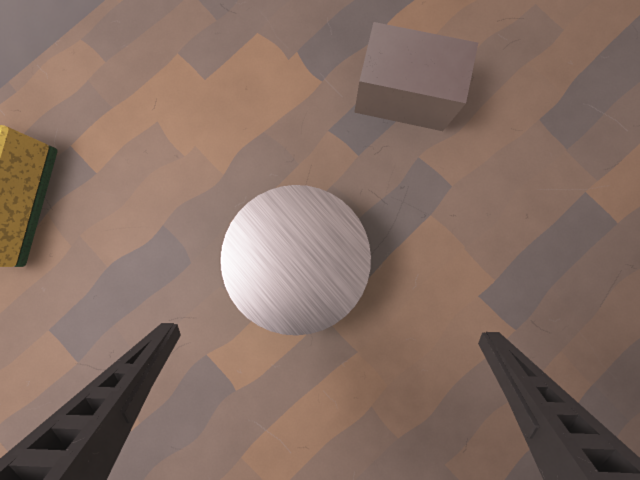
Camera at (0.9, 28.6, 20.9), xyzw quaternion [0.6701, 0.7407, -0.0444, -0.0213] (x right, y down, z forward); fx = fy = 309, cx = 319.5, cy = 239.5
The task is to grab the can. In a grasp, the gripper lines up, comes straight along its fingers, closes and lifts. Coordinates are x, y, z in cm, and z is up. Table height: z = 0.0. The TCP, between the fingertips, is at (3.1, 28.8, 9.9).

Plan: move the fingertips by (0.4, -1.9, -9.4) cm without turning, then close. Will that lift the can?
No.
